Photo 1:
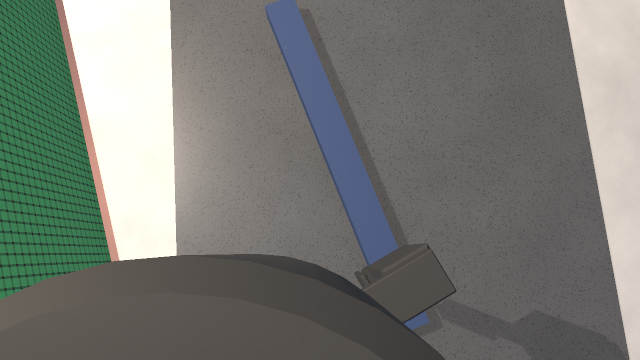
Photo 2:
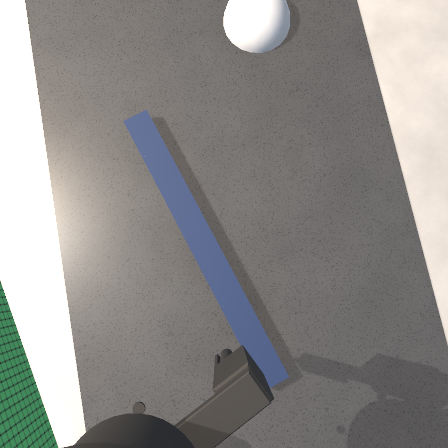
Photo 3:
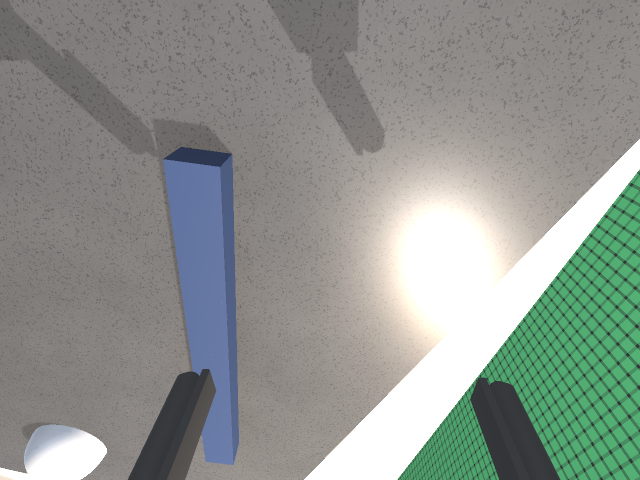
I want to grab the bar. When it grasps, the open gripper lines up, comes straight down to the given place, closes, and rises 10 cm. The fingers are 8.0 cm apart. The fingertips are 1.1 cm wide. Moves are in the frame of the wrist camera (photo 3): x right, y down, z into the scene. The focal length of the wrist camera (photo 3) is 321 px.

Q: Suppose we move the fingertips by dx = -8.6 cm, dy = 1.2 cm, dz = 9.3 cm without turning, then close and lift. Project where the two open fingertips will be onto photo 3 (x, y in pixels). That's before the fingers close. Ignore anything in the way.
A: [121, 331] and [252, 334]

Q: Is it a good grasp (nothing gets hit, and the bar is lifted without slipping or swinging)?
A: Yes

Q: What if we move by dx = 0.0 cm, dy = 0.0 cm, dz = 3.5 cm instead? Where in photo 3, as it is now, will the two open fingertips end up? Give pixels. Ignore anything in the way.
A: [240, 343] and [432, 348]

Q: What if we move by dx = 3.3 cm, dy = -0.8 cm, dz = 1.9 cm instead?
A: [319, 335] and [541, 340]

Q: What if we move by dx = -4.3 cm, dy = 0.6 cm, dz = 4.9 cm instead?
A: [155, 346] and [326, 351]

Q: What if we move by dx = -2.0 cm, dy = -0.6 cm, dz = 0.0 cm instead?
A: [150, 358] and [407, 366]

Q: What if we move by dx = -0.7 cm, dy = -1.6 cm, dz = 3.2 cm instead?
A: [223, 307] and [419, 311]

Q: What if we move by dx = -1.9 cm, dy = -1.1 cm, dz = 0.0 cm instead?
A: [152, 345] and [409, 352]
